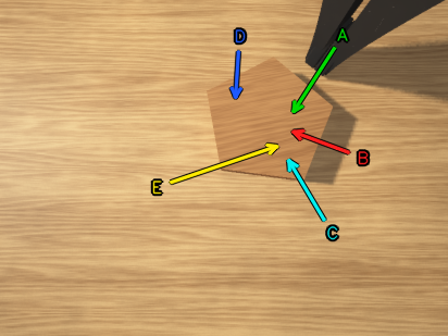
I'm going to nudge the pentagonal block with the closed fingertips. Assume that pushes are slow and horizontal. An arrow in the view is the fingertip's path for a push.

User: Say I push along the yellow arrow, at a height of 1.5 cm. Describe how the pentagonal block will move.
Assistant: It slides, and turns counterclockwise by about 40° (seen from above).

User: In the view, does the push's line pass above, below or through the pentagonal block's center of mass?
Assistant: Below it

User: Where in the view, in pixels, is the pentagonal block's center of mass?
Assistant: [264, 122]

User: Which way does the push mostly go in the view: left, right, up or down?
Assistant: right

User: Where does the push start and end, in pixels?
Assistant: From [171, 182] to [276, 146]
